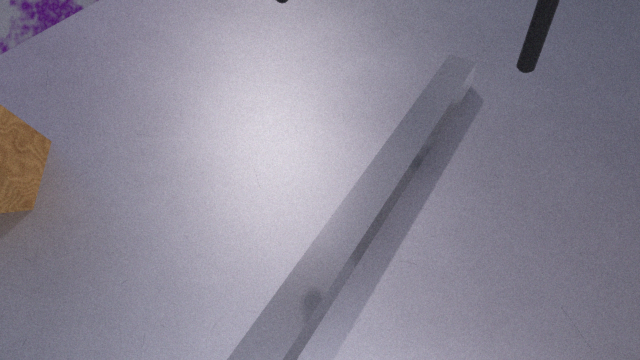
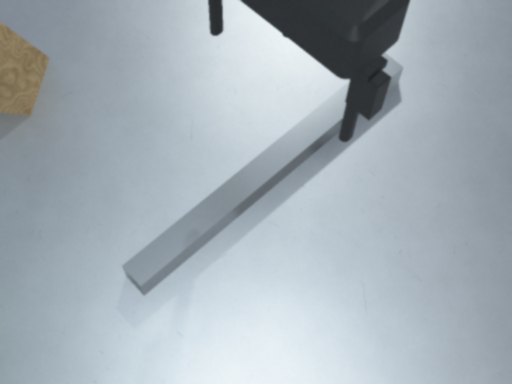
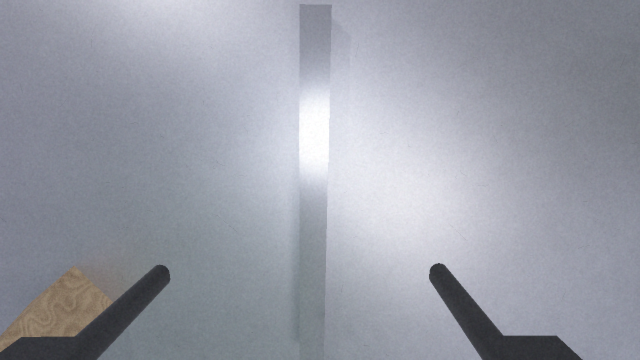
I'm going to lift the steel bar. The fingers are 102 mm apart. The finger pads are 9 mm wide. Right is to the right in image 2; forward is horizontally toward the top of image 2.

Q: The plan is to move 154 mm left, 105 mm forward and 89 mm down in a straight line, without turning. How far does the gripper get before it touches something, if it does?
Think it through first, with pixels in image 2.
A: Path of the gripper's tip: (278, 82) to (75, 38)
Height above the table: 105 mm to 16 mm
Nothing is in the way.
Answer: All the way
